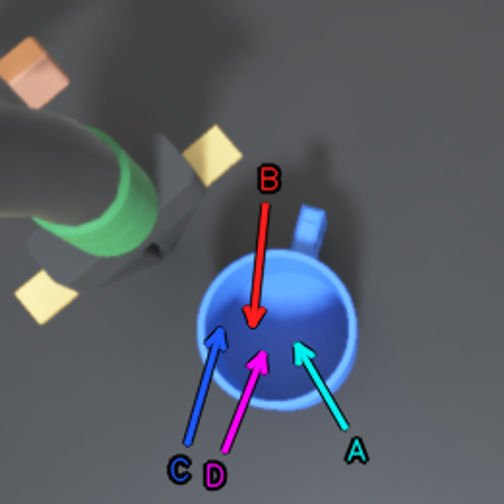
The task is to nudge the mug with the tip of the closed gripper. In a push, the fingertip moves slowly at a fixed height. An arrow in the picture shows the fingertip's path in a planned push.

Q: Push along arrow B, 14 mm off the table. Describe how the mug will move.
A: It slides, and turns counterclockwise by about 35° (seen from above).
